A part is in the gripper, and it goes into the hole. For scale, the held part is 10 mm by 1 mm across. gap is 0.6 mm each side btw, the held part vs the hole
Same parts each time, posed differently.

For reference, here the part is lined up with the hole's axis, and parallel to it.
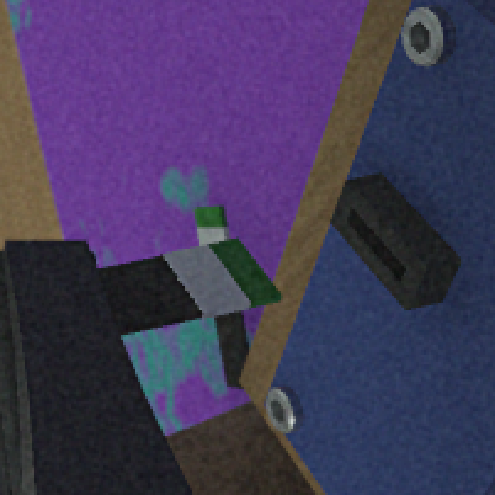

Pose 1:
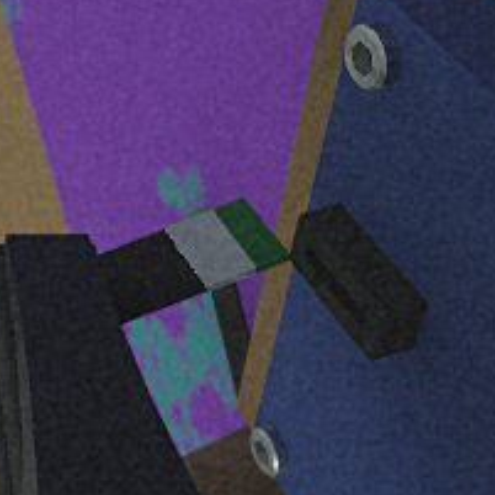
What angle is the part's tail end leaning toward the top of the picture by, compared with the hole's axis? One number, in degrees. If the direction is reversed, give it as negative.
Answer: -5
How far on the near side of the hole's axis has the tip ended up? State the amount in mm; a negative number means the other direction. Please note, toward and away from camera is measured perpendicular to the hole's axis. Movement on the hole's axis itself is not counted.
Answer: -9
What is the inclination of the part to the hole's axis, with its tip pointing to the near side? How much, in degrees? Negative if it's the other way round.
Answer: 7
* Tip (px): (266, 227)
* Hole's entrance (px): (332, 286)
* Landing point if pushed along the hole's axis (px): (272, 226)

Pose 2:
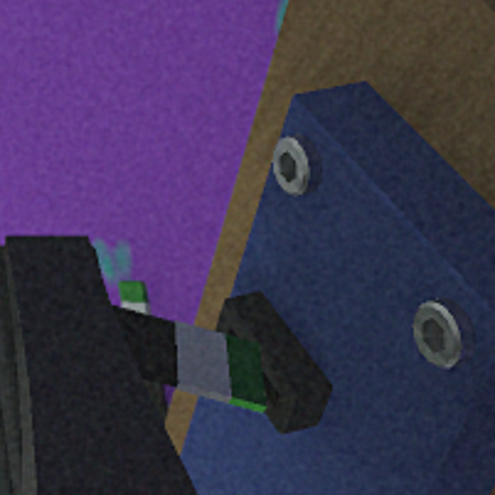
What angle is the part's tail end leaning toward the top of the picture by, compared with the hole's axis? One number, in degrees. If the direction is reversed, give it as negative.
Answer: 28
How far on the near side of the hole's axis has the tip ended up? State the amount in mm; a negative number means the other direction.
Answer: 7
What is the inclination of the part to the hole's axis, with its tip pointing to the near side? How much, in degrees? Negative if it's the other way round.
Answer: 6
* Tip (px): (260, 377)
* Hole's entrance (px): (250, 365)
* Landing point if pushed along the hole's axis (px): (285, 371)

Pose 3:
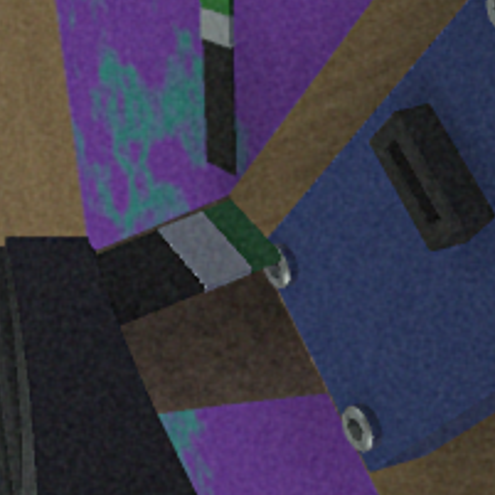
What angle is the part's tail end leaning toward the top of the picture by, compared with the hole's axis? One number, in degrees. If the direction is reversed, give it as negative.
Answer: -7
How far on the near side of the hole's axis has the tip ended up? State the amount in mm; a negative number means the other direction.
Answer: 2
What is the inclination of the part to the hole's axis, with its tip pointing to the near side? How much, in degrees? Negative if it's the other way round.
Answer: 2
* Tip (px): (256, 229)
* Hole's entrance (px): (410, 182)
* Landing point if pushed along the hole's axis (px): (422, 187)

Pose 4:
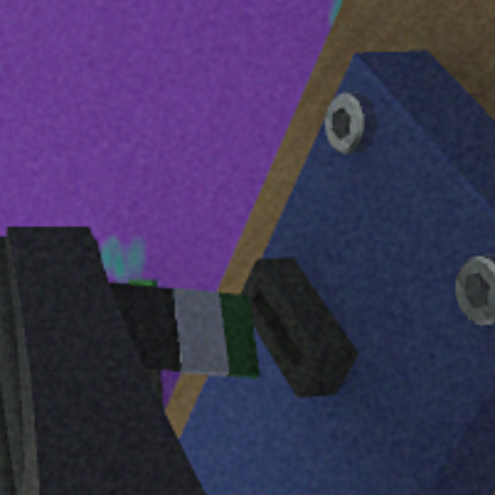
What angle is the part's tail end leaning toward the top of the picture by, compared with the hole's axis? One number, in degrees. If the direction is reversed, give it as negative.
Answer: 9
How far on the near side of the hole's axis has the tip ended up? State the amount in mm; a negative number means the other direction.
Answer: -1
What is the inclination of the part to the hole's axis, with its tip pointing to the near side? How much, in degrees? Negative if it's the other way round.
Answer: -2
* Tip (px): (252, 336)
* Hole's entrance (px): (274, 327)
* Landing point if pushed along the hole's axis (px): (269, 335)

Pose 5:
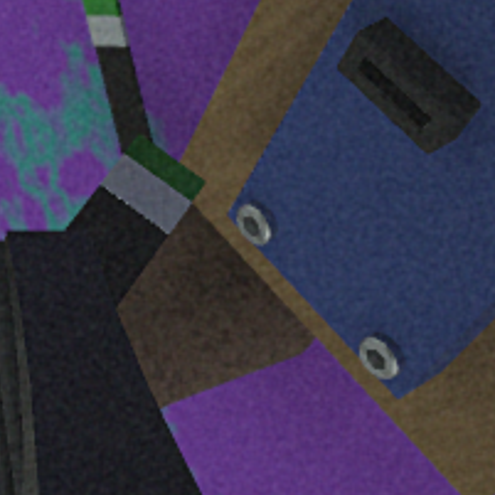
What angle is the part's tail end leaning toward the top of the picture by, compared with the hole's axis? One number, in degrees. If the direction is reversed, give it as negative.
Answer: -20
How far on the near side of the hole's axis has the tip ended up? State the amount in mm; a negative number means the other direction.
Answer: -9
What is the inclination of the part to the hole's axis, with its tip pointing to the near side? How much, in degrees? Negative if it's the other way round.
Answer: -9
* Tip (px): (171, 159)
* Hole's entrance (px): (391, 93)
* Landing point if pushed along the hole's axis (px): (325, 81)

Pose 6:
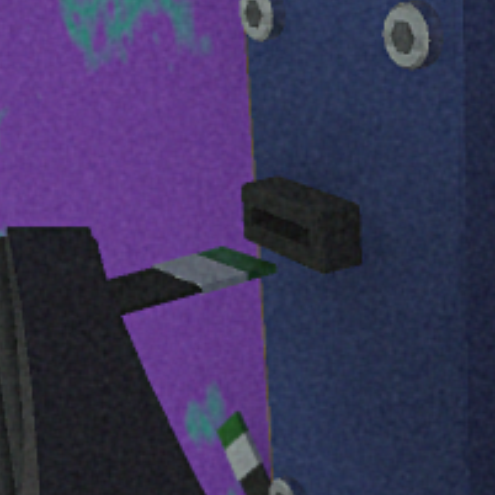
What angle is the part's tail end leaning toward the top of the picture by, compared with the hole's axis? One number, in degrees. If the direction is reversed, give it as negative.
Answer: -2
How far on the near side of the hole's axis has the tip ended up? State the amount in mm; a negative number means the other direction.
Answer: -3
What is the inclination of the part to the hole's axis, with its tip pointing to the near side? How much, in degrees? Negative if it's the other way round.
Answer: -5
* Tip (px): (249, 258)
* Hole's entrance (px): (278, 227)
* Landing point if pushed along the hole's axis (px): (270, 253)

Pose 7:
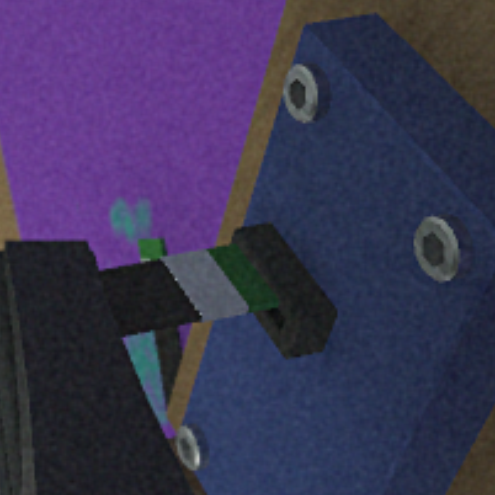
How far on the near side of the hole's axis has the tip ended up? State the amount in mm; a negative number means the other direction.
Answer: 5
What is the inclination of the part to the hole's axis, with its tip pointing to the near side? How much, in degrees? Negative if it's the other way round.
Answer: -3
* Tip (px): (256, 274)
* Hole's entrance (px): (258, 293)
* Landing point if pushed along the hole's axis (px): (276, 270)
